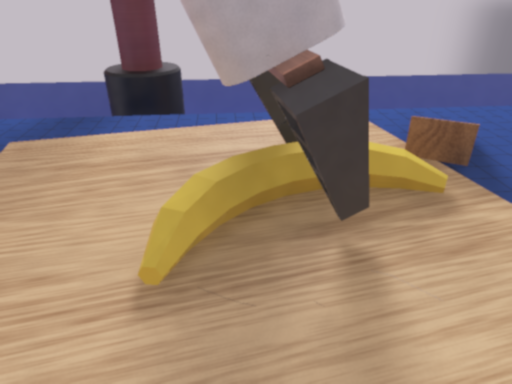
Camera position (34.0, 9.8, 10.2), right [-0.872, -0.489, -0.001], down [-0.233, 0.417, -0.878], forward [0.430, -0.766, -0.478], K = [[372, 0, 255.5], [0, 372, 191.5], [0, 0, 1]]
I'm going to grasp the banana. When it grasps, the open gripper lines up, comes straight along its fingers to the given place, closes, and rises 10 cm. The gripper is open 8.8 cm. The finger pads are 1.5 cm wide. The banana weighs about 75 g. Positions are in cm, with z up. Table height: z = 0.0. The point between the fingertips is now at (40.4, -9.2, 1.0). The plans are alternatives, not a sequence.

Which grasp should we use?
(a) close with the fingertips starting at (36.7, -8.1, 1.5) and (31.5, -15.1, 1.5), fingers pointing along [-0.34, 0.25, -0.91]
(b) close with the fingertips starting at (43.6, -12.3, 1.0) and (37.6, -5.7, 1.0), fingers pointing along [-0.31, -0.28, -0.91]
(b)

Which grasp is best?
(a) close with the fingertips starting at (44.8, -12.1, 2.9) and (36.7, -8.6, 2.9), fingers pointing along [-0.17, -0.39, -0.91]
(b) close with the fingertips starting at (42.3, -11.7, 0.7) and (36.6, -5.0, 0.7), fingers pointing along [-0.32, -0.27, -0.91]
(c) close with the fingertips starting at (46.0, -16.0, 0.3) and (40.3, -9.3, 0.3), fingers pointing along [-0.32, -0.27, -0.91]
(b)

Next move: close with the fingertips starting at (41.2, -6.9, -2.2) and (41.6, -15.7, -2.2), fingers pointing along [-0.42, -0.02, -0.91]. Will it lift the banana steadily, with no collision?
No.

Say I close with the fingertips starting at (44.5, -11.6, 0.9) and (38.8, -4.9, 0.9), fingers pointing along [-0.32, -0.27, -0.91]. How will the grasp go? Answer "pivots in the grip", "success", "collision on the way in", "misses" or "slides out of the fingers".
success

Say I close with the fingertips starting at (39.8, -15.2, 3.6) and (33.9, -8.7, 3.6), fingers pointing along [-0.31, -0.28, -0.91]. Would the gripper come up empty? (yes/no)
yes

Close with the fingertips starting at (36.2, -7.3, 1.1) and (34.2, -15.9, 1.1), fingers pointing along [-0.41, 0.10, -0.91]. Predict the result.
A finger hits the wedge on the way in.
